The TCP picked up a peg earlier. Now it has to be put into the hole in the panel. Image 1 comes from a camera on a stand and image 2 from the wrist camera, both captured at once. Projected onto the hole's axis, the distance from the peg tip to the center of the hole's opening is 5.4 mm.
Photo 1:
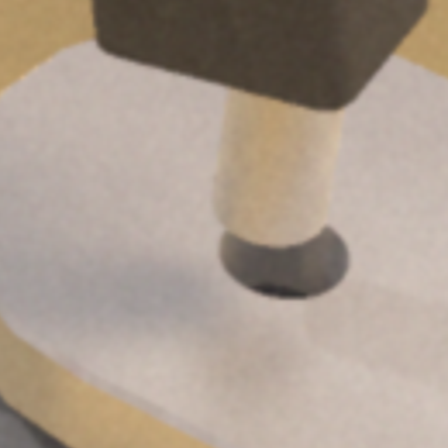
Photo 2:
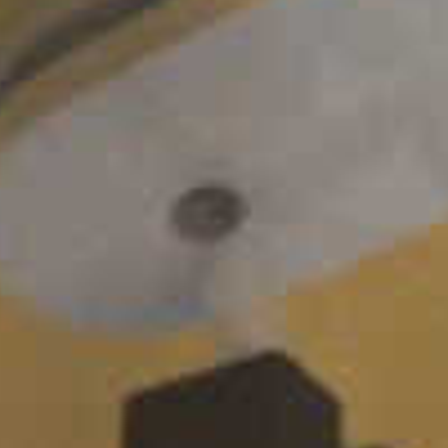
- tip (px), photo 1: [269, 207]
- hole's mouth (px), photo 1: [284, 254]
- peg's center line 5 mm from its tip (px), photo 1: [281, 129]
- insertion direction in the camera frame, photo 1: [-0.02, 0.79, 0.61]
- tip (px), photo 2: [236, 282]
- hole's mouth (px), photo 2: [207, 215]
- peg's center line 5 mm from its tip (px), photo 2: [246, 329]
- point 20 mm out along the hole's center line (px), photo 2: [250, 412]
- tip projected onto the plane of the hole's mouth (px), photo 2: [225, 232]
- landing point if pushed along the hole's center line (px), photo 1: [258, 287]

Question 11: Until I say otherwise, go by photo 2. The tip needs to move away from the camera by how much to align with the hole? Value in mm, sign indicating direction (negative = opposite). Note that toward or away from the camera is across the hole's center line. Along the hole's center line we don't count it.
-2.6

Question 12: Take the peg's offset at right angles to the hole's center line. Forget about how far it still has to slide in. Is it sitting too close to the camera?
No

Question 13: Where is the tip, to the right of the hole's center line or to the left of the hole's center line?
right
